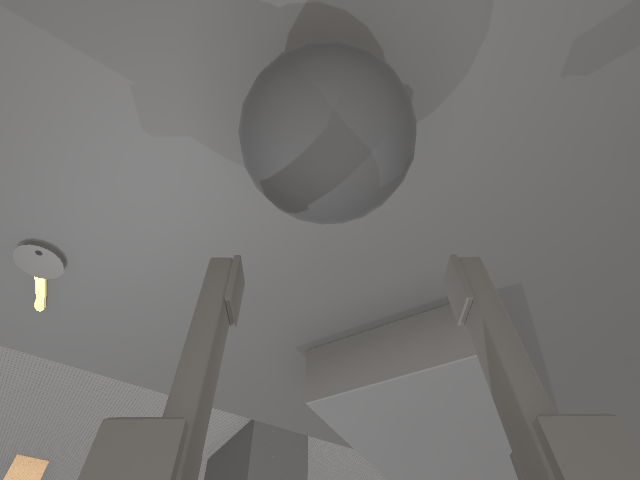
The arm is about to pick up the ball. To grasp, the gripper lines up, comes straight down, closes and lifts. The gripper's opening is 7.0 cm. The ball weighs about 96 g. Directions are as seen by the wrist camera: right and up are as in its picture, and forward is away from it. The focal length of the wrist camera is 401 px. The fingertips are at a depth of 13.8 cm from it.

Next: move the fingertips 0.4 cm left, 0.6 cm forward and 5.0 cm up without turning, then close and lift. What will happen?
It's held firmly, and lifts cleanly.

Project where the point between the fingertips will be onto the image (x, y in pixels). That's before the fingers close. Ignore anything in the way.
(331, 127)

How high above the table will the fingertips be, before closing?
4.2 cm
